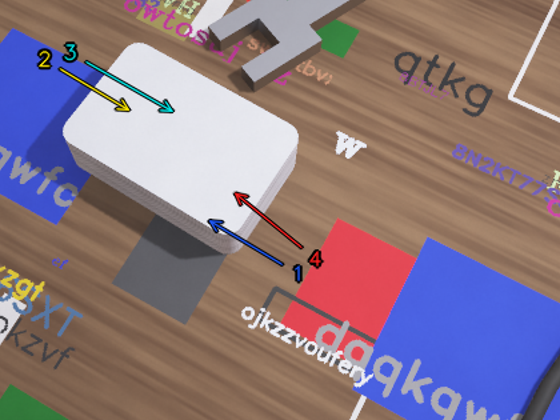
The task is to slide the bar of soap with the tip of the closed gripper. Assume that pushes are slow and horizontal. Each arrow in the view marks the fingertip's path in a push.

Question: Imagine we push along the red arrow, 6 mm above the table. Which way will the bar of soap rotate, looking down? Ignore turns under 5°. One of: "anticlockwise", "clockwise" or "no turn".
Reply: no turn
